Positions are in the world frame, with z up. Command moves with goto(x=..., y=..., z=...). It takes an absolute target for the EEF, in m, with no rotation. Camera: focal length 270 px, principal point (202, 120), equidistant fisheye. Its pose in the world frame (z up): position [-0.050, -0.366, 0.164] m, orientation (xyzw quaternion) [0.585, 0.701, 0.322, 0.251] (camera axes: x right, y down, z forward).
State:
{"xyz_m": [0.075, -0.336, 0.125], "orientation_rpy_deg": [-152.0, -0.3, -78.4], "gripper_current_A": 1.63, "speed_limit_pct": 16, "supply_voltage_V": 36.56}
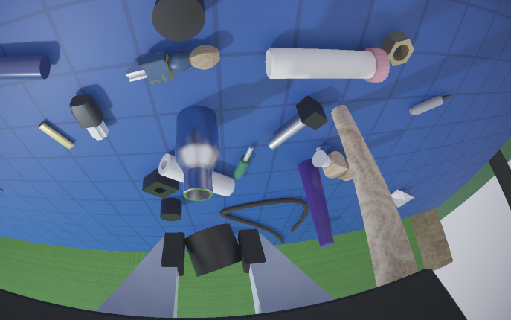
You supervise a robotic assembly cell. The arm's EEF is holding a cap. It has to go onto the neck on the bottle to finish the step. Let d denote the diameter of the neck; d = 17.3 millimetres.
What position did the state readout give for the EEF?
[0.075, -0.336, 0.125]
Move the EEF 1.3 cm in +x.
goto(x=0.088, y=-0.336, z=0.125)
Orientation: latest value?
[-152.0, -0.3, -78.4]
